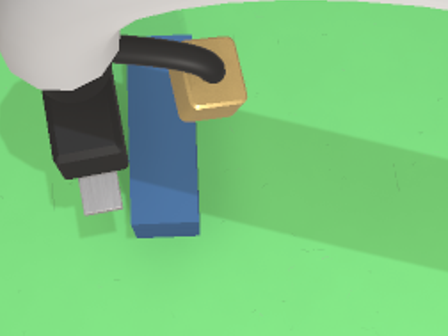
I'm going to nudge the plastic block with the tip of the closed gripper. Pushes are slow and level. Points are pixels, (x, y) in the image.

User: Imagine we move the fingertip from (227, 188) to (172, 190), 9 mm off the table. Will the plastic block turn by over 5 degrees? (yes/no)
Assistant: yes
